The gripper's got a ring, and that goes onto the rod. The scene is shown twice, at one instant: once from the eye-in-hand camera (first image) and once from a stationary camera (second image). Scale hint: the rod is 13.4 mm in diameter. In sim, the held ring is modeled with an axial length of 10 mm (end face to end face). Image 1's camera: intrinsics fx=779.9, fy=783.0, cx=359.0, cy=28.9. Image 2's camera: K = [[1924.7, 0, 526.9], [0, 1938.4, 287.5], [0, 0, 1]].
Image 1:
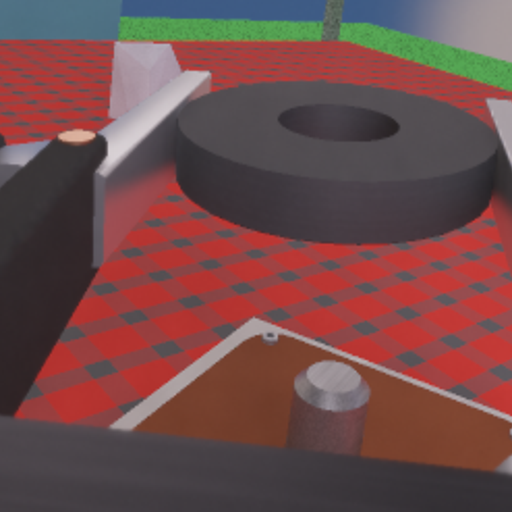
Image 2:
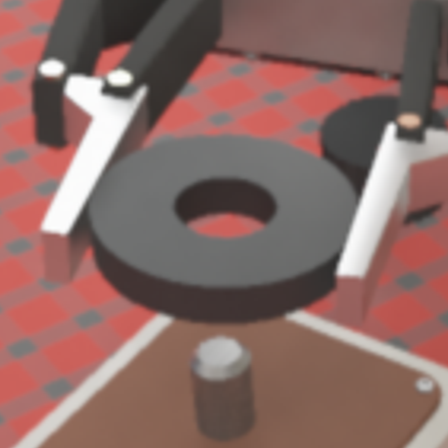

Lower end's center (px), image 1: [334, 174]
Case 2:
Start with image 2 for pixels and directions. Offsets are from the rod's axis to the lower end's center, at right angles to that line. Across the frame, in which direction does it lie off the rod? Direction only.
right
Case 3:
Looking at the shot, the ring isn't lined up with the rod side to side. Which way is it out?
Right
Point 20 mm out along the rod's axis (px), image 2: [212, 281]
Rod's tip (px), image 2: [219, 352]
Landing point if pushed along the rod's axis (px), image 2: [236, 368]
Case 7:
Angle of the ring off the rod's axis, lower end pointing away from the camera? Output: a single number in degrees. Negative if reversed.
-2
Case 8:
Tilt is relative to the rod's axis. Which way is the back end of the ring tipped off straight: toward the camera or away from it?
The back end is tipped away from the camera.
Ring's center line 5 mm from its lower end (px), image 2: [225, 224]
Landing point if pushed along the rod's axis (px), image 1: [308, 357]
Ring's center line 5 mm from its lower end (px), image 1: [337, 147]
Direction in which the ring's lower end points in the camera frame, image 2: [-0.09, 0.80, 0.60]
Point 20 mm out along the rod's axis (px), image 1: [350, 267]
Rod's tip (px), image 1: [333, 376]
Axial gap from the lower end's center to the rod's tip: 34 mm
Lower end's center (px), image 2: [225, 244]
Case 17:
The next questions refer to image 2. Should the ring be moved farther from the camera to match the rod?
Yes
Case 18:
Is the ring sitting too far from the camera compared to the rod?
No
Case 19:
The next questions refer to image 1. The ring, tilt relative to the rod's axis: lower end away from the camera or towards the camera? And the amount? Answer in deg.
3° away
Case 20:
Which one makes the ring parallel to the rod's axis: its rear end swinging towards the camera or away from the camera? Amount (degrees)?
3° away
